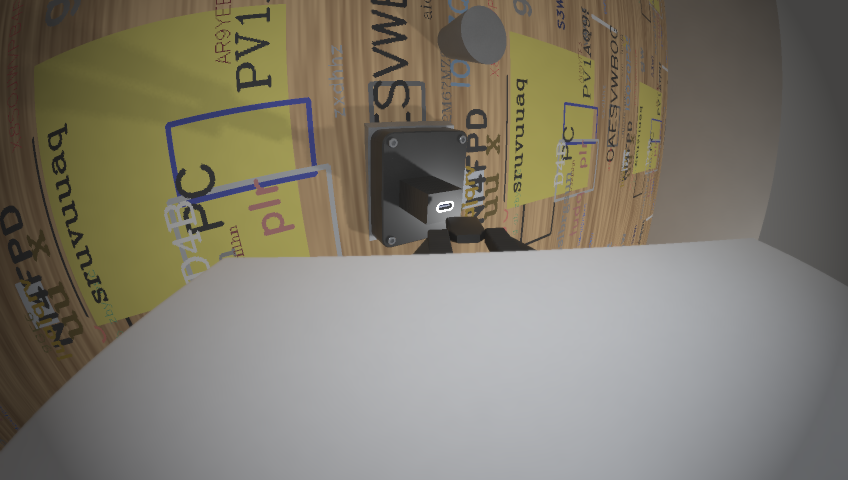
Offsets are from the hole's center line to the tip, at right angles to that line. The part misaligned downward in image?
Yes
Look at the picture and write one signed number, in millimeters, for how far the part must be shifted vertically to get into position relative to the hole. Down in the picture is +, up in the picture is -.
-1.8 mm
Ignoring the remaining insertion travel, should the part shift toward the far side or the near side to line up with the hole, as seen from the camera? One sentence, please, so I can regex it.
It should shift toward the near side.
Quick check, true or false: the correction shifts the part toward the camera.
True
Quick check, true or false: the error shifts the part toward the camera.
False
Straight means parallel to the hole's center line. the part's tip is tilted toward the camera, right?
no
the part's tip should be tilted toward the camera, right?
yes
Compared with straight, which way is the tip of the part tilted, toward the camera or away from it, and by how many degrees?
Away from the camera, 34°
